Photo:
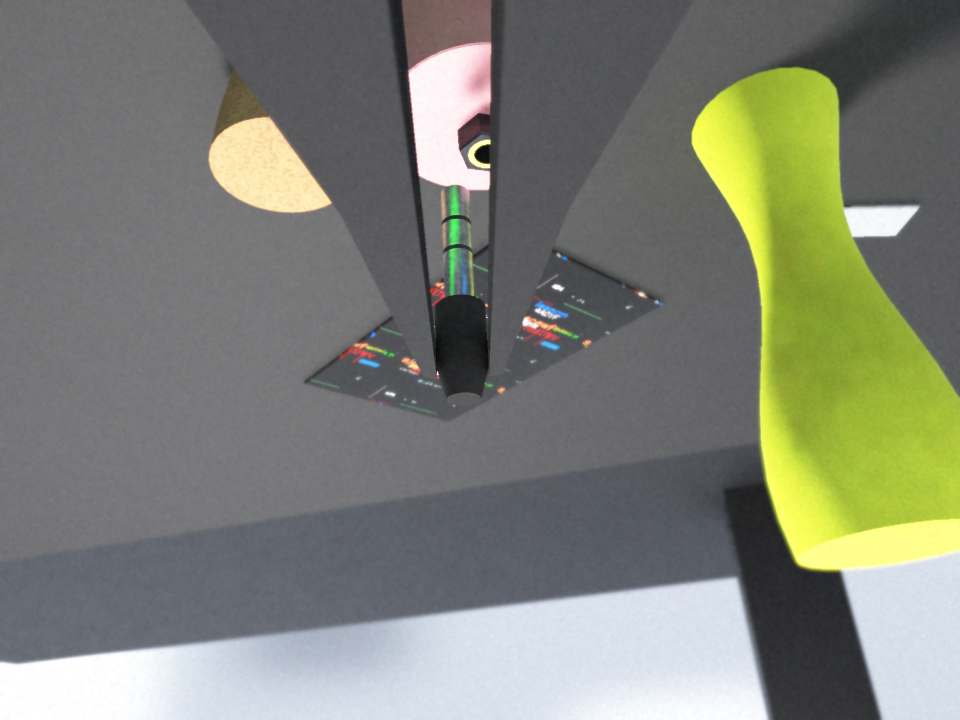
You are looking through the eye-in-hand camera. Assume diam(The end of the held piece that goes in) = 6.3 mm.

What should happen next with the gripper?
Shift the held piece 8 mm right and 3 mm farther from the camera. Then push it straight in.
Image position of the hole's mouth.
[488, 154]
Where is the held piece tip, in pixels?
[454, 190]
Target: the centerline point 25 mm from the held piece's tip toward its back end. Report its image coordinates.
[459, 286]
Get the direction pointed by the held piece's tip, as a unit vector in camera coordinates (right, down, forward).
[-0.05, -0.90, 0.43]
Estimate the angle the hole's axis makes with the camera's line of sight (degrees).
48
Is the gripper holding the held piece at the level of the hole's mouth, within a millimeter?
No
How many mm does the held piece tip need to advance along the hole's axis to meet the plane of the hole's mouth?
12 mm
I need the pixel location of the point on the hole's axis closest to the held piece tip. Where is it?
[492, 196]
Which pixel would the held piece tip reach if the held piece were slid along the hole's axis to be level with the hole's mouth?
[452, 148]
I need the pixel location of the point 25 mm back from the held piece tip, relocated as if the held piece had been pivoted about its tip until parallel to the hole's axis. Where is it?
[461, 284]
